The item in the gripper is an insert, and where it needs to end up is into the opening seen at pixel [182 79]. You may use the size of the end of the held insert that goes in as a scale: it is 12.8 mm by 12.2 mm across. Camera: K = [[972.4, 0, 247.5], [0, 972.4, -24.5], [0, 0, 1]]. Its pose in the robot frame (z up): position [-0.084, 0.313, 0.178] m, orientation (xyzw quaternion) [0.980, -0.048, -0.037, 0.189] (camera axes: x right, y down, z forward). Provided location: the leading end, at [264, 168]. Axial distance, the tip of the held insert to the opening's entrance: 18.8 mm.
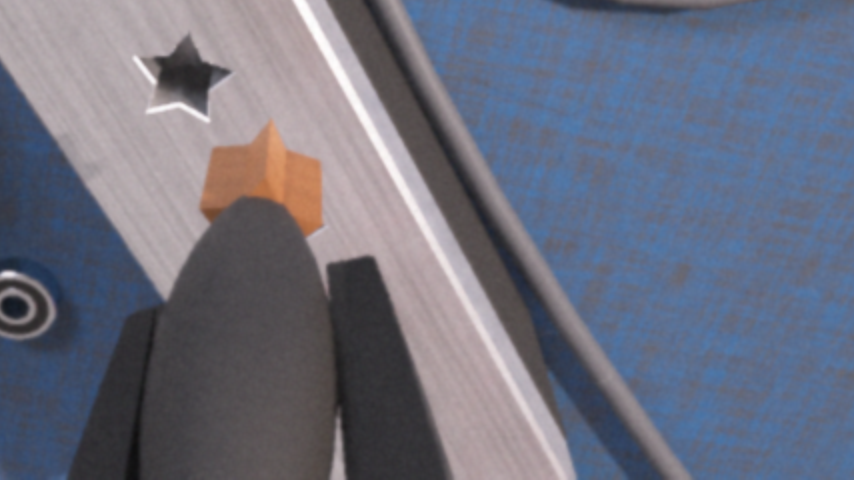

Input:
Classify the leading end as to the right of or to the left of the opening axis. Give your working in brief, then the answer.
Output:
Leading end at [264, 168], opening at [182, 79]
Gap along the axis ≈ 18.8 mm
Pushed straight in, it lands at [270, 91]
Its miss has a component of 88.1 px to the right
Scale that way ≈ 7.36 px/mm
Offset = 88.1 / 7.36 = 12.0 mm
Answer: Right
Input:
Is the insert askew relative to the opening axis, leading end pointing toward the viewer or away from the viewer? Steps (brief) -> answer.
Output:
If it were straight, the insert would be seen about 33° from end-on
It's seen about 27° from end-on
Its rear end leans 33 - 27 = 6° toward the viewer, so its leading end points away from the viewer
Answer: Away
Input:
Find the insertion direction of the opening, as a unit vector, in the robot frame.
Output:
[0.00, 0.00, -1.00]
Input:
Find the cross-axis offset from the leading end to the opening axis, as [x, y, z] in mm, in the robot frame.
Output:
[-11.7, 2.7, 0.0]
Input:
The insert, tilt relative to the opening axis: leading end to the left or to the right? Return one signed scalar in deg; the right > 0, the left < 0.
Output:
1
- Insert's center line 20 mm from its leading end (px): [255, 261]
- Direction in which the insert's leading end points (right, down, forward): [0.06, -0.27, 0.96]
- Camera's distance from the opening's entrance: 13.3 cm
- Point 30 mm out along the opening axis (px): [150, 211]
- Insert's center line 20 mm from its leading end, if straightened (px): [257, 280]
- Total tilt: 6°
